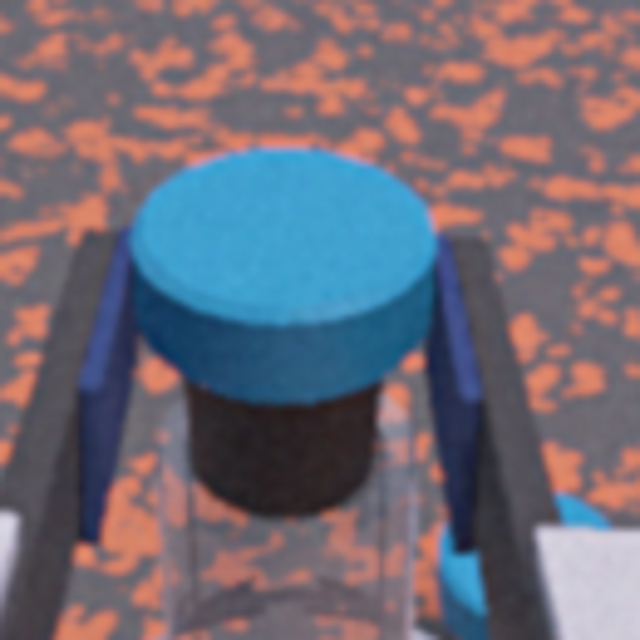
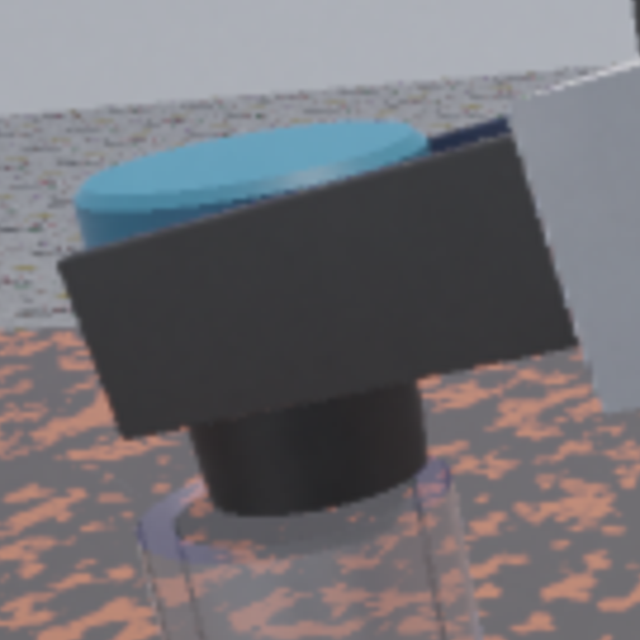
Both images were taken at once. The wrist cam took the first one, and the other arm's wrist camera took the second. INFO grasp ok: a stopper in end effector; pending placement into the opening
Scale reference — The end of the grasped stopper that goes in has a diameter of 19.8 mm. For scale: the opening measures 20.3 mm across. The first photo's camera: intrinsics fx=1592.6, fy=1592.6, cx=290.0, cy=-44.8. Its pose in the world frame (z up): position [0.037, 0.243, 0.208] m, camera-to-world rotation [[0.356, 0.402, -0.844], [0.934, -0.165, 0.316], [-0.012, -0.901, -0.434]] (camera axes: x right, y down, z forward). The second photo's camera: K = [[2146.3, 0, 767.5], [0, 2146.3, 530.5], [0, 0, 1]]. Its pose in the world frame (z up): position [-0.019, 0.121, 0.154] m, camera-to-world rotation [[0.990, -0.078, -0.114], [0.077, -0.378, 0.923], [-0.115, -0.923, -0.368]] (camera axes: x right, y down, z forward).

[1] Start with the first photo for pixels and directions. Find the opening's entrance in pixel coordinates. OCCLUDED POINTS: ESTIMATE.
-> (285, 447)
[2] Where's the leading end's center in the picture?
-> (282, 452)
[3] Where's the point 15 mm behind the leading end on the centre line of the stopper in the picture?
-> (283, 327)
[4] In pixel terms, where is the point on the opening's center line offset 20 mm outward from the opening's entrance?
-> (282, 286)
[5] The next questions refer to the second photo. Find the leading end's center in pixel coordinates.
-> (320, 477)
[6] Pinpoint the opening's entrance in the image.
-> (295, 501)
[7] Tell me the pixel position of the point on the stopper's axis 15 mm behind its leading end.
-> (281, 301)
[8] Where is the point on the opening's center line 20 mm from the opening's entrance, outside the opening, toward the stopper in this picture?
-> (247, 269)
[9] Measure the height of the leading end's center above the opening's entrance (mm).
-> 2
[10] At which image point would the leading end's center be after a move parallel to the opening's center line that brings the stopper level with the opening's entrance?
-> (325, 504)
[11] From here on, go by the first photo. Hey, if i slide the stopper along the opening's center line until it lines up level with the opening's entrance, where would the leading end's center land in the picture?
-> (283, 471)
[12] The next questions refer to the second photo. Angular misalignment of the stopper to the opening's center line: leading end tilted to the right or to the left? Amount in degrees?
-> 0.7° right
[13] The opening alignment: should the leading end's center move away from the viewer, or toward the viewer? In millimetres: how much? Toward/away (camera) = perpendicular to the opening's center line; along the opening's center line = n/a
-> 2 mm away
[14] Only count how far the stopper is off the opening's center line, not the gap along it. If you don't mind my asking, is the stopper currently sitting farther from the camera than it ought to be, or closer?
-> closer
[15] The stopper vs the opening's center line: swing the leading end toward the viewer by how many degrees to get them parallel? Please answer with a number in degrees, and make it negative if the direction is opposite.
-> -1.8
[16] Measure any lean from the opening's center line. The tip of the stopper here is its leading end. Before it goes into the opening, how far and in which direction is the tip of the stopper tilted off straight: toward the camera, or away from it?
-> 1.8° toward the camera
